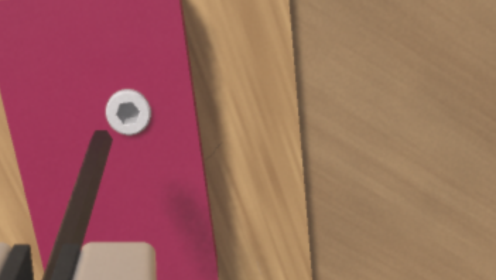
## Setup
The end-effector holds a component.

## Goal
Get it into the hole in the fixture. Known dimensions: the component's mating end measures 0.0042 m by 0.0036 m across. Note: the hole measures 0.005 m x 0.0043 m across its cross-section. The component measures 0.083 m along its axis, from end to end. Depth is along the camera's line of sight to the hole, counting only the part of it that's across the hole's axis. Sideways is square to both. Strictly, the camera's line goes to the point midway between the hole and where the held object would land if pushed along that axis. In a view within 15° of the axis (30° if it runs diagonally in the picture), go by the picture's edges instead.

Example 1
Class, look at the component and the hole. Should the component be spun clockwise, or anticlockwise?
anticlockwise
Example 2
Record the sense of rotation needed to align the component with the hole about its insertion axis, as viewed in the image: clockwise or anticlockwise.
anticlockwise
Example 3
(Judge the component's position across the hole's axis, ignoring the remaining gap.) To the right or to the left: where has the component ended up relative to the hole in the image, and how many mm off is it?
To the left, 3.3 mm
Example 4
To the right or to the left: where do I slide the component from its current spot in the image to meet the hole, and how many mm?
To the right, 3.3 mm
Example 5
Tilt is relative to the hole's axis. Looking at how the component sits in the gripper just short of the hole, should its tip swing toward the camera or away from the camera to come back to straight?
Its tip should swing 5° away from the camera.
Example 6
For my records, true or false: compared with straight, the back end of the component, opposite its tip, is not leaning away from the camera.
False
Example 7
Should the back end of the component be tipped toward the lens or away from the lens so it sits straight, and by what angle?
Toward the lens, 5°
